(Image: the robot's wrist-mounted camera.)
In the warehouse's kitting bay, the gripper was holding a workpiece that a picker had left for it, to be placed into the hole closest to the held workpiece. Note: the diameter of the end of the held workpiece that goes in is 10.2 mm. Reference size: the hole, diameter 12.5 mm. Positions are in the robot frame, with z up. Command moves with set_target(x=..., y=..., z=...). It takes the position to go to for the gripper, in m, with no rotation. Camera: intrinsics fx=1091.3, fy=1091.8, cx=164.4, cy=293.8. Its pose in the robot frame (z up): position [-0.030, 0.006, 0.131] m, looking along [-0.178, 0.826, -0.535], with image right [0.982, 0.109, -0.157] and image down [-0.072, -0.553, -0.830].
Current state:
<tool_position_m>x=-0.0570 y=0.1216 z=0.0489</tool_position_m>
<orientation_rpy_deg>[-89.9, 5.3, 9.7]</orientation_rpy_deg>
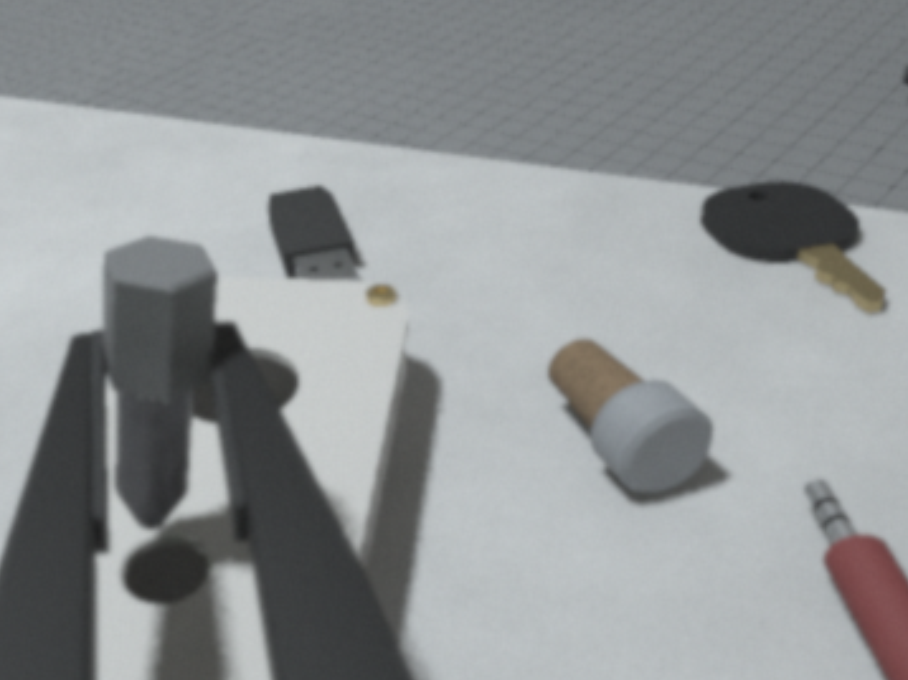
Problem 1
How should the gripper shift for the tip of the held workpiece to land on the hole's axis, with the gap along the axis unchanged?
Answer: set_target(x=-0.0552, y=0.1177, z=0.0489)
